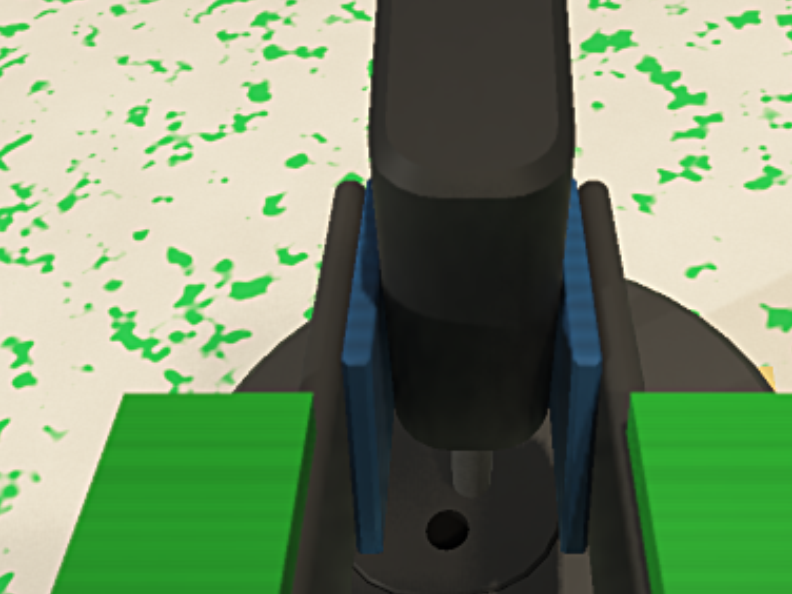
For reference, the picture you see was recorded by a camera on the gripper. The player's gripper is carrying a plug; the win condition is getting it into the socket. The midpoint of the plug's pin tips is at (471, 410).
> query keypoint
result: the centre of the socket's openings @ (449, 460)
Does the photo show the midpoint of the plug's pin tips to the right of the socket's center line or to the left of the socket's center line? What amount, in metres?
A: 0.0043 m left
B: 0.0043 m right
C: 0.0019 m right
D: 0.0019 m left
B

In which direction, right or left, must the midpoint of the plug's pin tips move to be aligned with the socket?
left

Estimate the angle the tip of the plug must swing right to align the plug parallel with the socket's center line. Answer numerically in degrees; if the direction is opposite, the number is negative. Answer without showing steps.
7.3

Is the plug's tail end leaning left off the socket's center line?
no

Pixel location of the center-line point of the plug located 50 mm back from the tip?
(471, 116)

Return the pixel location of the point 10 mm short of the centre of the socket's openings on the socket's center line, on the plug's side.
(437, 421)

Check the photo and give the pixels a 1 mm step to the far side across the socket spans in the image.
7.0

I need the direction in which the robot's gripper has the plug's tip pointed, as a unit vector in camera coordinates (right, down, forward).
[0.00, 0.56, 0.83]

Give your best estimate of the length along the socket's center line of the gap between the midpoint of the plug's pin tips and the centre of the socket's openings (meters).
0.0106 m

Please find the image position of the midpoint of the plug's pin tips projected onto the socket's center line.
(436, 419)

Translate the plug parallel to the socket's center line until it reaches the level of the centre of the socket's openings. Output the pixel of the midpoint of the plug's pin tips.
(482, 452)
